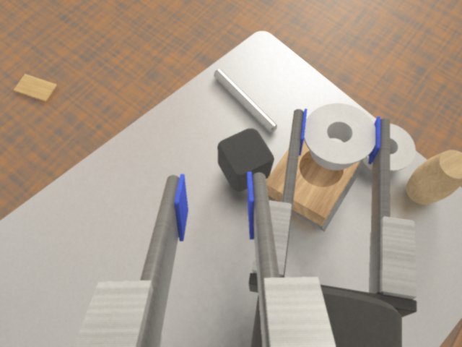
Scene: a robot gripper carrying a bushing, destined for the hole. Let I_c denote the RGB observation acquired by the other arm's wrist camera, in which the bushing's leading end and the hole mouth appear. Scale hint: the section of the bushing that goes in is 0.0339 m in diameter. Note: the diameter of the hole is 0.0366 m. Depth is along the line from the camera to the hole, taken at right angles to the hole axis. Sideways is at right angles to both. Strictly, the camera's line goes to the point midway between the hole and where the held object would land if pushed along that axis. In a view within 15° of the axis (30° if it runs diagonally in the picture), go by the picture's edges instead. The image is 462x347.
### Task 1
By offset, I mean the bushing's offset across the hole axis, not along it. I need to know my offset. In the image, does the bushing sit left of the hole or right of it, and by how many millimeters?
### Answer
Right of it, 4.7 mm
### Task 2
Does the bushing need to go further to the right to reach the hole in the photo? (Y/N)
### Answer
N
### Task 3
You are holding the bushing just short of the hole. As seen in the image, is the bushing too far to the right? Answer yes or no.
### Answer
Yes
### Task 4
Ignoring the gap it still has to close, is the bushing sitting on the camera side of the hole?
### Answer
Yes
